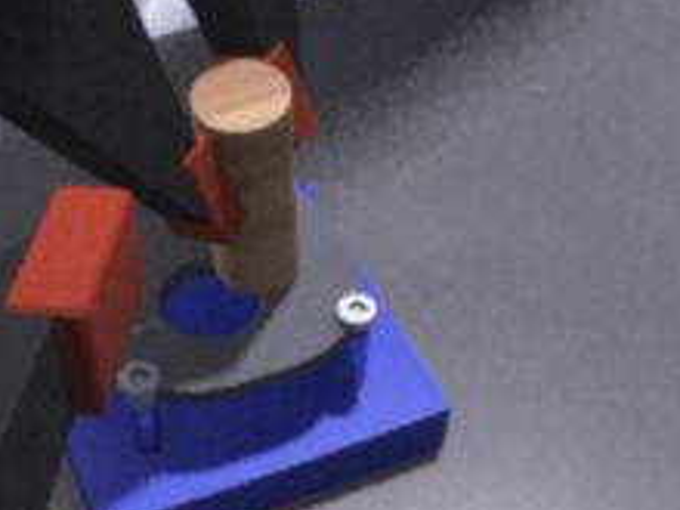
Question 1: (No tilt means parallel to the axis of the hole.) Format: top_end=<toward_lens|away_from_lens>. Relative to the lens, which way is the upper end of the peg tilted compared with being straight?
top_end=toward_lens

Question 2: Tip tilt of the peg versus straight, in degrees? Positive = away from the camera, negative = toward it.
+7°

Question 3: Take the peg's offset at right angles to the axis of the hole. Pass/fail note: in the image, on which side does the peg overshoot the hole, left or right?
Right

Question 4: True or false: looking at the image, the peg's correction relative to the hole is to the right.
False

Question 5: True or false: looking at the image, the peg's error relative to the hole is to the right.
True

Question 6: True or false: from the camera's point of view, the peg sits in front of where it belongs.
False

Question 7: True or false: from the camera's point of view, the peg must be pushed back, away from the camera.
False

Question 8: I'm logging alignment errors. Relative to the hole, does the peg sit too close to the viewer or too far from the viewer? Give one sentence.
It sits too far from the viewer.

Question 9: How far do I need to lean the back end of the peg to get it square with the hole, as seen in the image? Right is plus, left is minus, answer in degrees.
4°

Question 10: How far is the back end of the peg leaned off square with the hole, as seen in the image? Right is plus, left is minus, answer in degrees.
-4°

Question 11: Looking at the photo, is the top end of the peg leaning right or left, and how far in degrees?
Left, 4°
